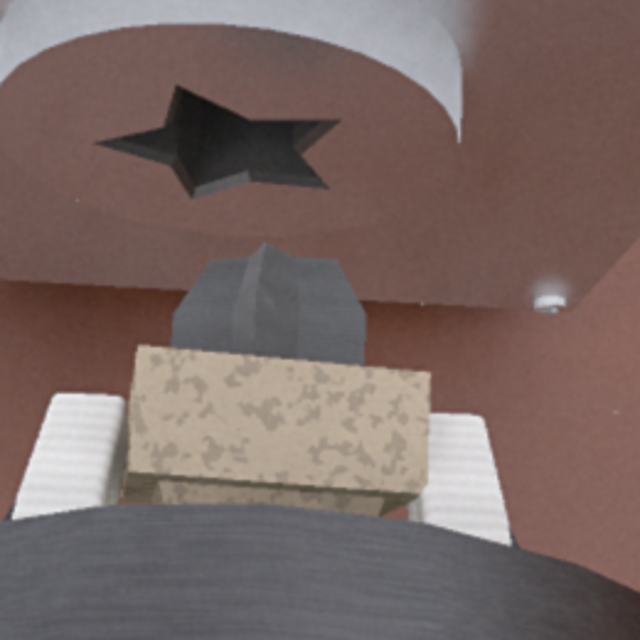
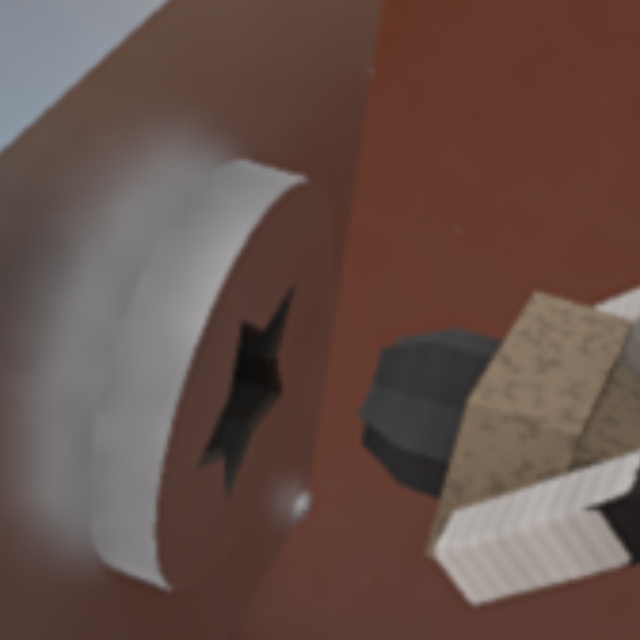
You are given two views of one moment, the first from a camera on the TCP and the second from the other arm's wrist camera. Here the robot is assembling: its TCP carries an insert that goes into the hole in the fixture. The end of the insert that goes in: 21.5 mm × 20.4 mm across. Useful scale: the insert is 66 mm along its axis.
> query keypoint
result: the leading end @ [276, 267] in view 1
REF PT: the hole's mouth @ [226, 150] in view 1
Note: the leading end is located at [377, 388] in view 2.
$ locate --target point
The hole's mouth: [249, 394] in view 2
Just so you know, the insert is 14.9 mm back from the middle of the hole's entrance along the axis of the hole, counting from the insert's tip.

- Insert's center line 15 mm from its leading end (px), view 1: [269, 394]
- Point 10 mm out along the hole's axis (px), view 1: [221, 230]
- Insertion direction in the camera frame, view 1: [0.05, -0.98, 0.21]
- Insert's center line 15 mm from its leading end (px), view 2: [489, 424]
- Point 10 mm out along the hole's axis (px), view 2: [320, 418]
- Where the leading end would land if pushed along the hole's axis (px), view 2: [271, 353]
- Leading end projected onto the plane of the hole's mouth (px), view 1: [283, 146]
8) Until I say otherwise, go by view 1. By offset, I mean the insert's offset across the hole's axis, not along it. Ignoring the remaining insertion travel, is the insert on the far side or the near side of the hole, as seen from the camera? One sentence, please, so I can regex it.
It is on the near side.
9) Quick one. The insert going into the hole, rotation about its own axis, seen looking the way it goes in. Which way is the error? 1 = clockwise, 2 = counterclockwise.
1
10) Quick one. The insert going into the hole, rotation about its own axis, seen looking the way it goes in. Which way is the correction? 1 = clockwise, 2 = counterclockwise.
2
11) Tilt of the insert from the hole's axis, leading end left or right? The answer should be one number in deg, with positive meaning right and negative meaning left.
0
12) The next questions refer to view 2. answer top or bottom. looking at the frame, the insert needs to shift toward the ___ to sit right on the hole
bottom
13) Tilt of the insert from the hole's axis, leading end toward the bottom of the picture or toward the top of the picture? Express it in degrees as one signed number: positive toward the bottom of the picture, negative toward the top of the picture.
0
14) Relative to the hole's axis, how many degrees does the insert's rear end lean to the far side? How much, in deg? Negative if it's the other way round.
0
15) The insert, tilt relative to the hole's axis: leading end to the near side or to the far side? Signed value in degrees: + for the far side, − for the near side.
0
